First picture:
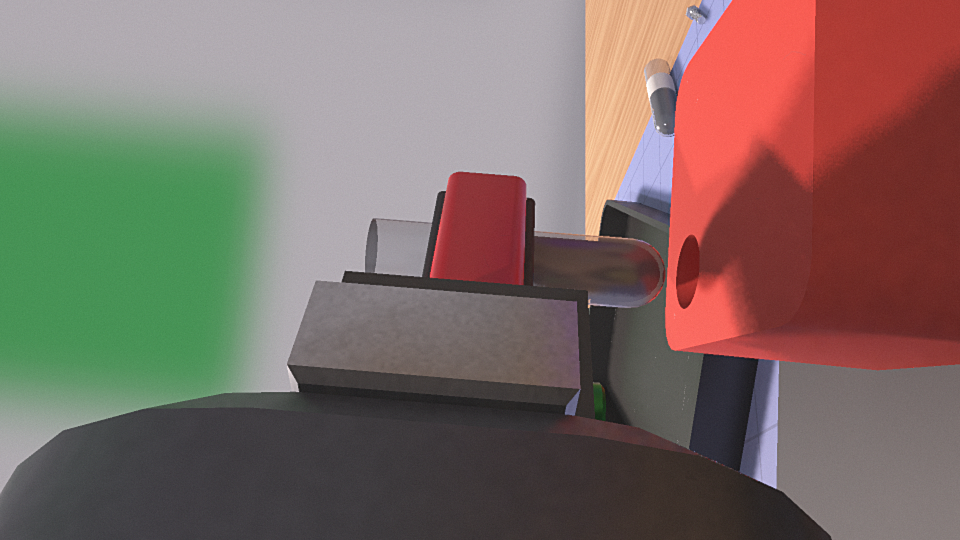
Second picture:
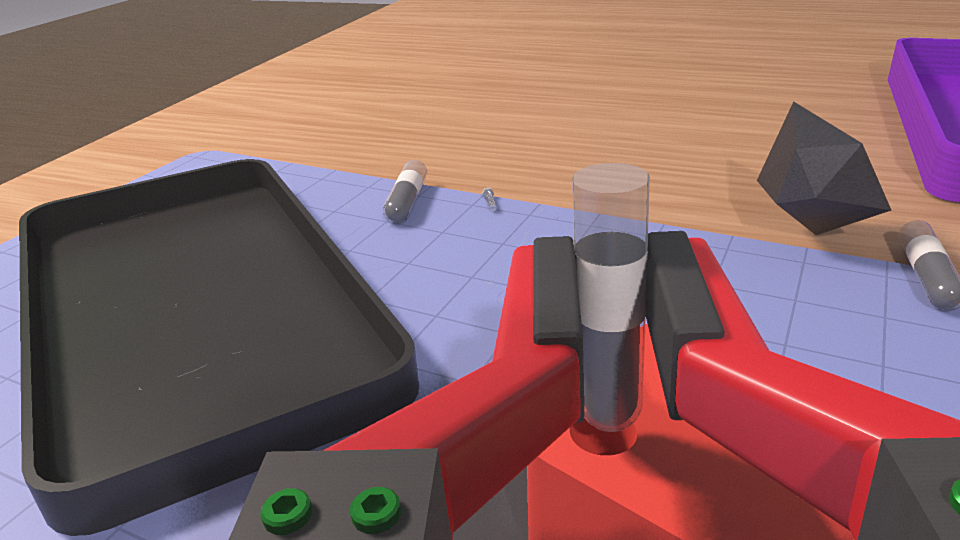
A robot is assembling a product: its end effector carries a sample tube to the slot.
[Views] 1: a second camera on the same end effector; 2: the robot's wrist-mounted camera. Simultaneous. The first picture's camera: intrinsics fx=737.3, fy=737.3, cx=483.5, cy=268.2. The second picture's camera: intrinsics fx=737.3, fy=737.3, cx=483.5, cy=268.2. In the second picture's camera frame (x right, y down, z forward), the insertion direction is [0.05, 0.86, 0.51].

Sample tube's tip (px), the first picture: (663, 276)
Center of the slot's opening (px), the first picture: (687, 271)
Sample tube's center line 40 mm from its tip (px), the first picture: (406, 255)
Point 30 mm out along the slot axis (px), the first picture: (498, 252)
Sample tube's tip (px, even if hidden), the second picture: (610, 423)
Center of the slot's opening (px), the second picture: (603, 431)
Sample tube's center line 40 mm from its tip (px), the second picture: (610, 212)
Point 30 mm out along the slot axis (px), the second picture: (610, 288)
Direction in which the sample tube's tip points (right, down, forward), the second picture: [0.08, 0.87, 0.49]
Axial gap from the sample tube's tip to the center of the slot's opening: 4.3 mm
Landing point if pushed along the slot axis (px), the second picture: (609, 441)
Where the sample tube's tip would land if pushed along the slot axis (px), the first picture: (691, 278)
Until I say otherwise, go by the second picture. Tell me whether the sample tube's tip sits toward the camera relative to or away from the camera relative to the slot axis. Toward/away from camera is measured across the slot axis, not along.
Toward
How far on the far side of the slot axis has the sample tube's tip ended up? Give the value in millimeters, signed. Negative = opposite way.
-2.5
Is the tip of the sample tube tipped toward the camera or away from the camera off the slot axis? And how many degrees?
Toward, 1°
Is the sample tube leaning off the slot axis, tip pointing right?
Yes
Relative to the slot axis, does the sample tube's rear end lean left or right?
Left
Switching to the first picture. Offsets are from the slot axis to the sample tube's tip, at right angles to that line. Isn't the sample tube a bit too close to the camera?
Yes
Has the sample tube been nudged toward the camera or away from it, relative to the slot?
Toward it
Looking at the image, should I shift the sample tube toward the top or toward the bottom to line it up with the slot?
Shift it toward the top of the image.
